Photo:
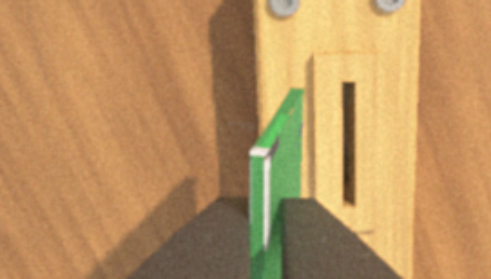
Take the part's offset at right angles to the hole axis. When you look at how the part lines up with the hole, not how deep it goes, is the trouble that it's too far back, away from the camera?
No
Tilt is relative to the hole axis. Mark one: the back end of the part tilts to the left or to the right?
left
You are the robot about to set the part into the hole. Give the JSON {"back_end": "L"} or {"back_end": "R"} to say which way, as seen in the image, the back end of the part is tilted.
{"back_end": "L"}
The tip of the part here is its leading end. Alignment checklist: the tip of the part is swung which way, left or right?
right
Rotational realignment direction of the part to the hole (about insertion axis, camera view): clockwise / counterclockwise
counterclockwise
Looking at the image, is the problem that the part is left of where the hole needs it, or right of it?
It's left of it.
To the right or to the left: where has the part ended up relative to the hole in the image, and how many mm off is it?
To the left, 9.4 mm
